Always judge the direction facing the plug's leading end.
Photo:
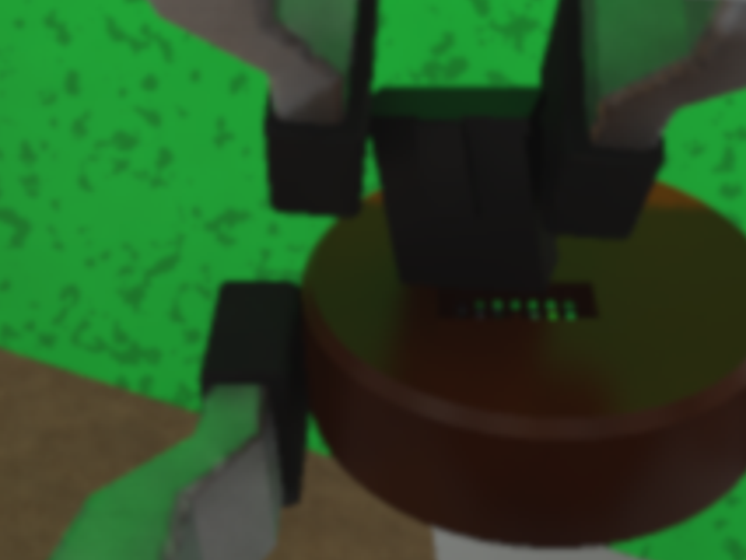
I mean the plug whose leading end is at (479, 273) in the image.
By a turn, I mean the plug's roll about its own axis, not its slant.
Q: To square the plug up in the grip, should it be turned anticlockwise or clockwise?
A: Clockwise
